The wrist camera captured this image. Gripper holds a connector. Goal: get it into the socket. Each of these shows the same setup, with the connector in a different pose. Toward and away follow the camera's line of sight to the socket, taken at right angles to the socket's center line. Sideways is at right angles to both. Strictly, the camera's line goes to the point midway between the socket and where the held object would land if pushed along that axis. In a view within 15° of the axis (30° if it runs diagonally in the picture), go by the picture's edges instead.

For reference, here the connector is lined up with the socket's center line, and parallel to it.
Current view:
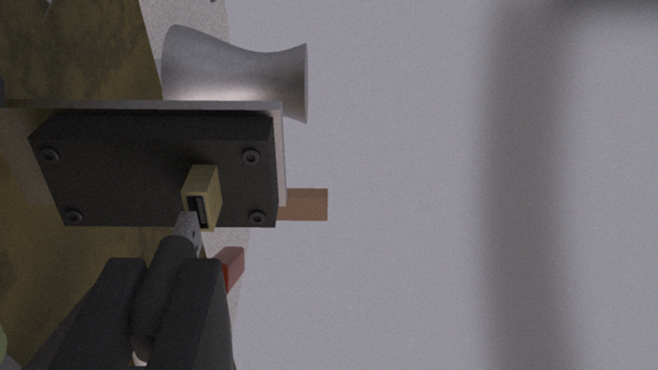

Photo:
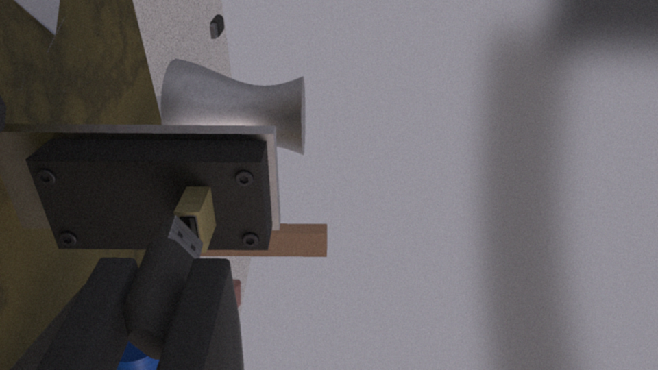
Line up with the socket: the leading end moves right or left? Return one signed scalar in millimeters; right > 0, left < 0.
1.7

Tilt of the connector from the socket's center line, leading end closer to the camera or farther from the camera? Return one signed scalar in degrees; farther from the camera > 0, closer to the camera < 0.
3

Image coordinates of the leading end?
(184, 232)

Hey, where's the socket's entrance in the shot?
(190, 233)

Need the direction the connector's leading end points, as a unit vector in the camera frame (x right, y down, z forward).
[-0.09, -0.51, 0.86]

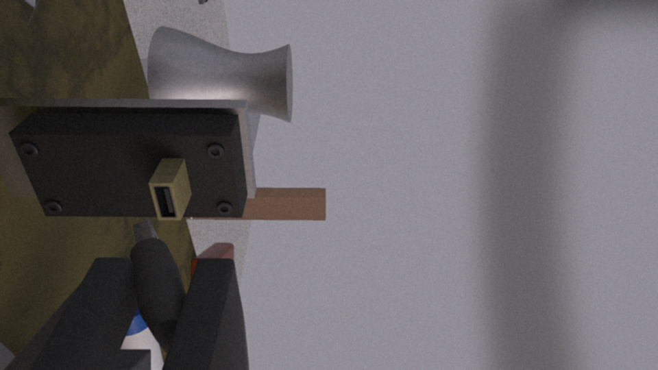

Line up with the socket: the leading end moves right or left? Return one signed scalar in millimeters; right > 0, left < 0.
-0.2

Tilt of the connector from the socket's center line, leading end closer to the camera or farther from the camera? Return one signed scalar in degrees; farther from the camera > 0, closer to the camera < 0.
18

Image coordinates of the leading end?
(149, 237)

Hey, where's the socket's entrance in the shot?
(165, 202)

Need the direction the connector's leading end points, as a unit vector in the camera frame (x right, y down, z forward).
[-0.43, -0.45, 0.78]

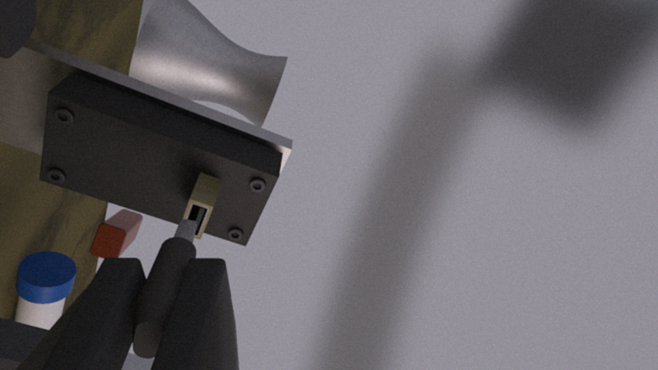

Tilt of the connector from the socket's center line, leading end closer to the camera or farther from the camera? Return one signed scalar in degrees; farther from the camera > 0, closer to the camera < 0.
10

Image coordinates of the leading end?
(186, 237)

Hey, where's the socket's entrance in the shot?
(195, 220)

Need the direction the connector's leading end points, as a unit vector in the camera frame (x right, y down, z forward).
[-0.08, -0.45, 0.89]

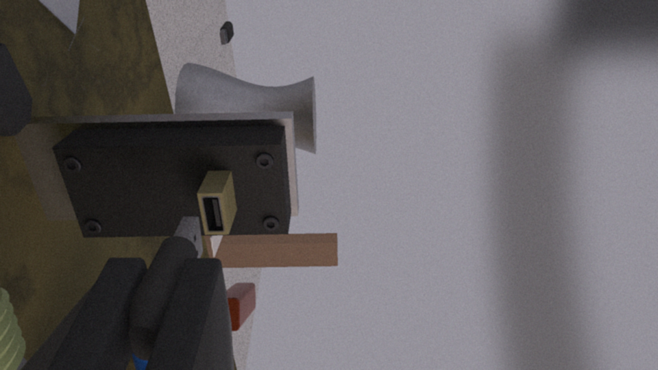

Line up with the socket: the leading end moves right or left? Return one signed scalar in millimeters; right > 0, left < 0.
3.1

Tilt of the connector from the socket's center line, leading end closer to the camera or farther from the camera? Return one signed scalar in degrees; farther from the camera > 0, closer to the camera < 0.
0

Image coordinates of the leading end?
(193, 233)

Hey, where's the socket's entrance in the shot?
(213, 214)

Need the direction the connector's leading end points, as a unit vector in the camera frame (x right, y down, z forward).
[0.00, -0.49, 0.87]

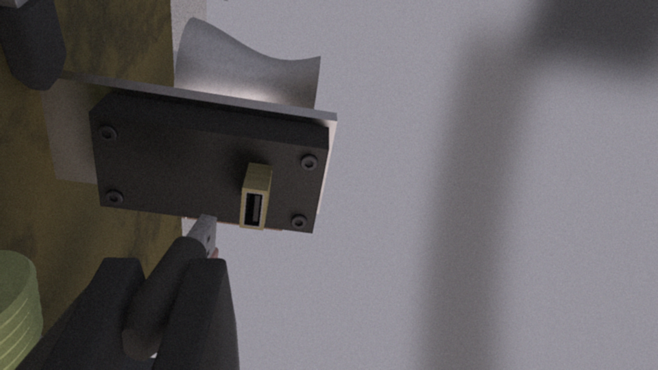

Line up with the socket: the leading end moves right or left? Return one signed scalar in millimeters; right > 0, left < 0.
10.6

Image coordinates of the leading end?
(208, 231)

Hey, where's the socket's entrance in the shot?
(253, 209)

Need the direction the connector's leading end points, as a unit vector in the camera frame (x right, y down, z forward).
[0.18, -0.53, 0.83]

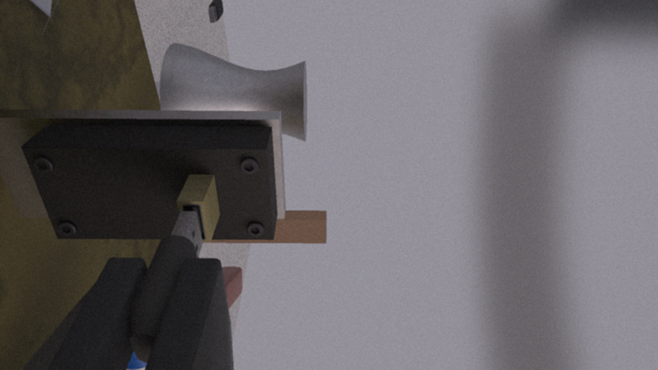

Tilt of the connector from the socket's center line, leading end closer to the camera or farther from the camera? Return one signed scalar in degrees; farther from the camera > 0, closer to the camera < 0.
-3

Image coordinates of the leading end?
(192, 227)

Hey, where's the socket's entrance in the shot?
(193, 222)

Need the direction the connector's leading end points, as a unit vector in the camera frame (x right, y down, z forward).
[0.00, -0.58, 0.82]

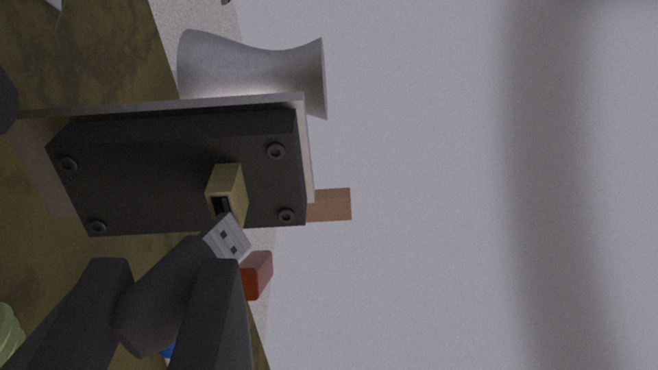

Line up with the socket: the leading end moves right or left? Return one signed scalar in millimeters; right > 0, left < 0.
-4.5

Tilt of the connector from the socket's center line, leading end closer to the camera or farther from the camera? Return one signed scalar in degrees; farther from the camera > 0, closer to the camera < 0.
-14

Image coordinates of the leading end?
(236, 229)

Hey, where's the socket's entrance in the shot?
(223, 213)

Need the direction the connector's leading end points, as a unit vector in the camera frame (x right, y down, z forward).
[0.48, -0.57, 0.67]
